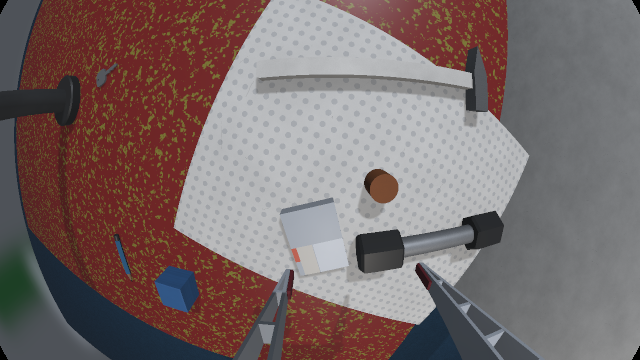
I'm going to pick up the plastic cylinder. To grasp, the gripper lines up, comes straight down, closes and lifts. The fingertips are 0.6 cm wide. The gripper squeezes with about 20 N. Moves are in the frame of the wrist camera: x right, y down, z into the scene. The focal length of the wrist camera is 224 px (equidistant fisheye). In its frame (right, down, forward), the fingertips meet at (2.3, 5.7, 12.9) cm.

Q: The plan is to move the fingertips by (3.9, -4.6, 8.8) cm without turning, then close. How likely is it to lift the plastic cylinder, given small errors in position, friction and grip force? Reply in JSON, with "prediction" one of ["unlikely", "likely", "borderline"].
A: {"prediction": "borderline"}

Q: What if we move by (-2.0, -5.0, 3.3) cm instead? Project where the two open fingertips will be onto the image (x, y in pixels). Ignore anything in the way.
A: (271, 188) and (376, 188)

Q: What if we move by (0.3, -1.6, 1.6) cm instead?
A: (300, 241) and (412, 237)
